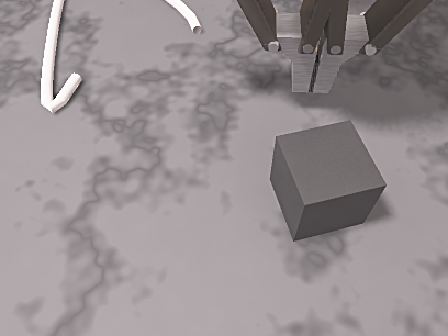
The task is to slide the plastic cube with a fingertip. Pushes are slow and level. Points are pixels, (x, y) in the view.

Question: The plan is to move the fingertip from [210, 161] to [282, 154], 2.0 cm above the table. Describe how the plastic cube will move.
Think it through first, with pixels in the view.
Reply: In the view, it goes mostly right.
The center of mass is at [321, 181]. Projected to the push's height, it's at [323, 177].
The push's line passes above the center of mass.
Pushing right, above the center of mass, turns it clockwise.
Answer: It slides, and turns clockwise by about 20° (seen from above).
